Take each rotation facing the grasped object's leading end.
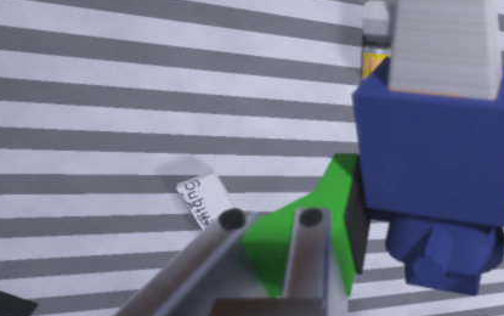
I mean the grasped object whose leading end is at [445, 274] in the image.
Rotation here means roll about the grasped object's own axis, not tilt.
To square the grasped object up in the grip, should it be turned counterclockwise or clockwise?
clockwise
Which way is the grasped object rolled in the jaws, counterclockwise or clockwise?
counterclockwise
